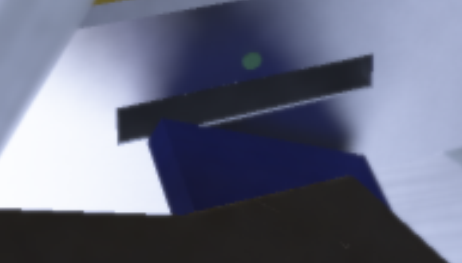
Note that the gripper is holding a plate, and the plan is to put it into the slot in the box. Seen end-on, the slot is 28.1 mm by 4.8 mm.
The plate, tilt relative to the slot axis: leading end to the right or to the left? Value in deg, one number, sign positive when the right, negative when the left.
0.3
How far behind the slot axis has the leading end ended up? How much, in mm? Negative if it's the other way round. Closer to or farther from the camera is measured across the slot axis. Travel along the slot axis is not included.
7
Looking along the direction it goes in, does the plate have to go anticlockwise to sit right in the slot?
Yes
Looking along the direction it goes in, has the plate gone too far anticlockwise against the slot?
No
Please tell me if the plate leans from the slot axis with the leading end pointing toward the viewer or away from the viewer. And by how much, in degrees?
Toward, 0.8 degrees
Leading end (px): (261, 147)
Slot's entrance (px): (250, 97)
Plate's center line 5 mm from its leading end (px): (273, 176)
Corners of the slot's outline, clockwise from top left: (117, 109), (372, 55), (370, 87), (119, 143)
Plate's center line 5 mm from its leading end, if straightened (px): (273, 176)
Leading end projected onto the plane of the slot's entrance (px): (258, 140)
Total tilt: 0.8 degrees
